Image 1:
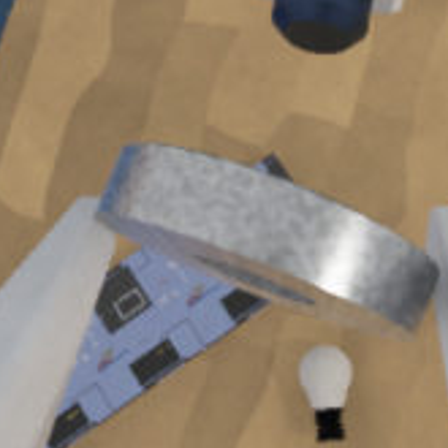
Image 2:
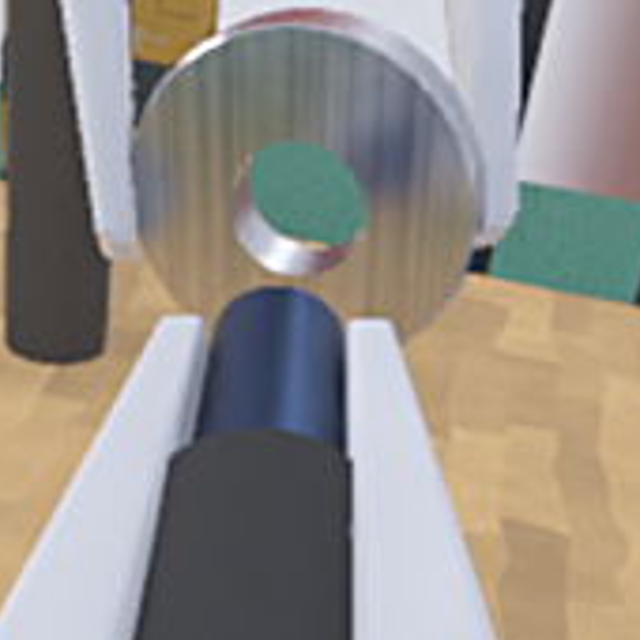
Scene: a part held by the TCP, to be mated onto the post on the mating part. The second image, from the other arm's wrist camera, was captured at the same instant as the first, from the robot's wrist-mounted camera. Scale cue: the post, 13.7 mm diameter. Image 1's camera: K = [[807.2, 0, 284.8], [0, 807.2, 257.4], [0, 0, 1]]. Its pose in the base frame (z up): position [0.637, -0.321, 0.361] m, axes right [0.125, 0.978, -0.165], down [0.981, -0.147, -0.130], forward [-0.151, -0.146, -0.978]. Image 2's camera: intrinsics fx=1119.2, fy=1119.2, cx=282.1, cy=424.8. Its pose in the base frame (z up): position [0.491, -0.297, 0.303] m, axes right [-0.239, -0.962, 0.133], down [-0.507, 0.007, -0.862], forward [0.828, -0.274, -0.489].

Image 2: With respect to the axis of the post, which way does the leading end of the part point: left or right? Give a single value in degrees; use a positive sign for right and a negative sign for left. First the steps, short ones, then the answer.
Leading end at (296, 210)
10 mm back along its center line: (314, 183)
If it were straight, that would be at (298, 178)
The difference has a component of 16.5 px right
At about 7.78 px/mm, that's 16.5 / 7.78 = 2.1 mm
Its tail end leans asin(2.1 / 10) = 12° that way, so its leading end points left
=> -12

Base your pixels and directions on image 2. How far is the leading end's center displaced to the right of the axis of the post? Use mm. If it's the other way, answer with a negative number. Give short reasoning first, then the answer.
Leading end at (296, 210), post at (279, 335)
Gap along the axis ≈ 26.6 mm
Pushed straight on, it lands at (288, 317)
Its miss has a component of 7.4 px right
Scale that way ≈ 9.78 px/mm
Offset = 7.4 / 9.78 = 0.8 mm
=> 0.8

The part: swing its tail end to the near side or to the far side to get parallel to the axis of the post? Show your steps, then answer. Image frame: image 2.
Leading end at (296, 210)
10 mm back along its center line: (314, 183)
If it were straight, that would be at (298, 178)
The difference has a component of 2.6 px to the far side
At about 7.37 px/mm, that's 2.6 / 7.37 = 0.4 mm
Its tail end leans asin(0.4 / 10) = 2° that way, so its leading end points to the near side
=> Near side

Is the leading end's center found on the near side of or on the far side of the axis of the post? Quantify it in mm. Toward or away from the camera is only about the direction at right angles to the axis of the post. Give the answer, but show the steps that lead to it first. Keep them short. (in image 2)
Image 2: leading end at (296, 210), post at (279, 335)
Image 1: leading end at (279, 216), post at (317, 38)
Let g be the gap along the axis, d the offset away from image 2's camera, and s the offset to the right in image 2
s ≈ 0.8 mm
In image 2 it looks 15.3 mm out along the axis: 0.5 g - 0.86 d + 0.01 s = 15.3
In image 1 it looks 22.8 mm out along the axis: 0.89 g + 0.45 d + 0.06 s = 22.8
Solving: g = 26.7 mm, d = -2.3 mm
=> 2.3 mm to the near side

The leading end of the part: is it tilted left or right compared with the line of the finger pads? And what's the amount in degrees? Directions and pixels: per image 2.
19 degrees left
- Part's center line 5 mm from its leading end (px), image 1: (265, 251)
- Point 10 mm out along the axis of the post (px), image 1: (306, 105)
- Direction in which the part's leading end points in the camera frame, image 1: [0.36, -0.92, 0.13]
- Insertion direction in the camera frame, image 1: [0.16, -0.97, 0.20]
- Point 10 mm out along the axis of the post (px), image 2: (283, 290)
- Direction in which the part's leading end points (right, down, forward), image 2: [-0.25, 0.51, -0.82]
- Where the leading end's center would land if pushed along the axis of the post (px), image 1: (311, 29)
